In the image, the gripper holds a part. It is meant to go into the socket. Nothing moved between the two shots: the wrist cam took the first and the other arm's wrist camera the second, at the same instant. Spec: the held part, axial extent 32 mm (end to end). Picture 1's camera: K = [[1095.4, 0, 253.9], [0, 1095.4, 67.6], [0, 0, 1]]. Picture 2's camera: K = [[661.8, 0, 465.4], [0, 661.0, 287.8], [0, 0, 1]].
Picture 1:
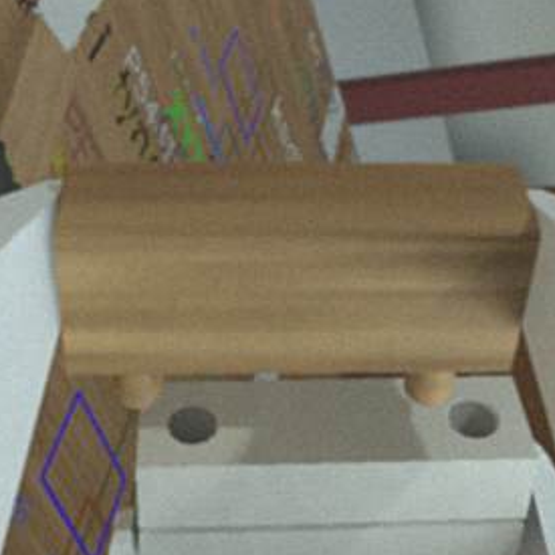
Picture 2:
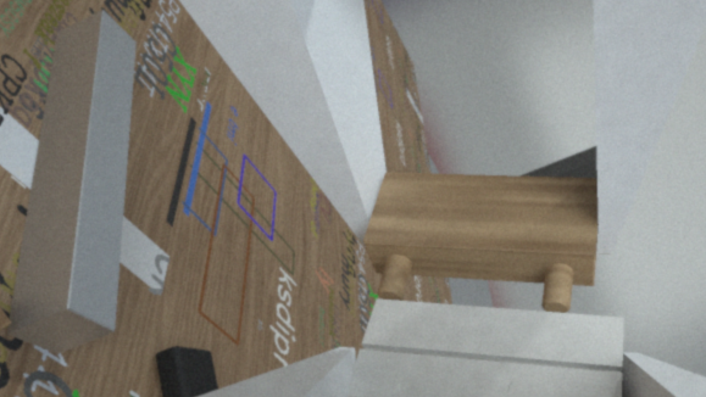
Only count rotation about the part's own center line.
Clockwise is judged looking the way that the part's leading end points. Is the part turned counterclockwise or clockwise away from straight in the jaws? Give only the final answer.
counterclockwise

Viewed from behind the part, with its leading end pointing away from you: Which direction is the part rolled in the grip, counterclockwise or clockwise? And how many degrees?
counterclockwise, 3 degrees
